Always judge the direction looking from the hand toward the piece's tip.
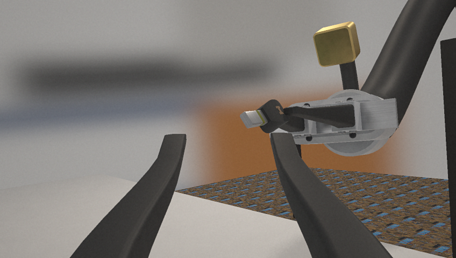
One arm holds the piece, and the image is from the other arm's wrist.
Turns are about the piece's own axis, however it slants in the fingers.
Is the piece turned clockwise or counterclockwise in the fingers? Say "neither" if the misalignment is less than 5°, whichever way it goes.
Clockwise
